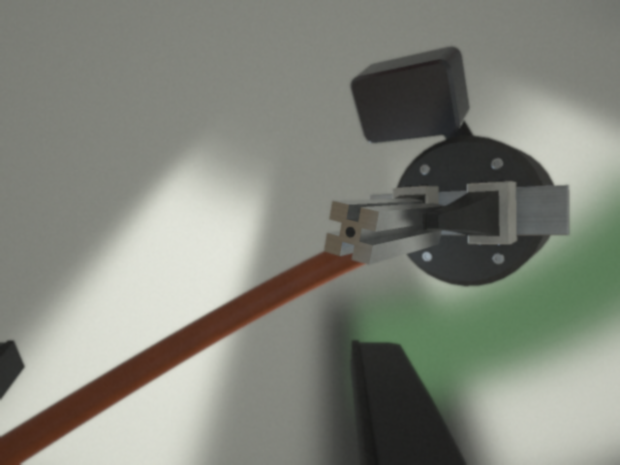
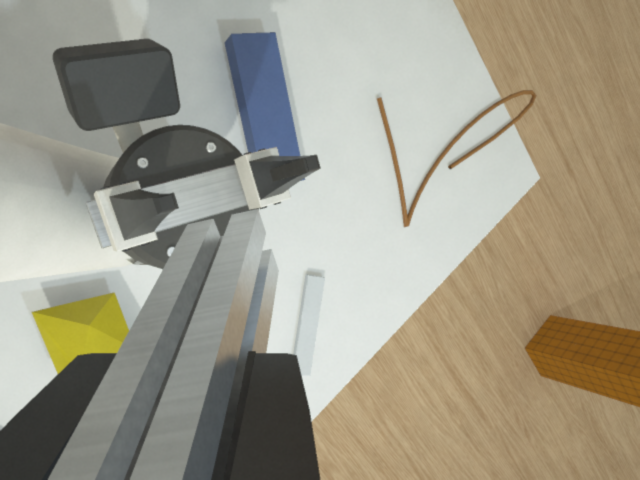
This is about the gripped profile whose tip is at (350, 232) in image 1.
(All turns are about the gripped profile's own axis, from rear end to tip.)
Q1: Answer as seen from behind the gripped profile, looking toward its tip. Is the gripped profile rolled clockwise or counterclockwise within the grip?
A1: counterclockwise

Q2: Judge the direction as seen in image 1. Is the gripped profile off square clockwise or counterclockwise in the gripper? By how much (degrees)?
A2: 14 degrees clockwise

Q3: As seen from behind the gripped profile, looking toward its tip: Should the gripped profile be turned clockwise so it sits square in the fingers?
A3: yes

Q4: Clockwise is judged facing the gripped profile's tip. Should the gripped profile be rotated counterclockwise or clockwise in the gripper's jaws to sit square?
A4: counterclockwise
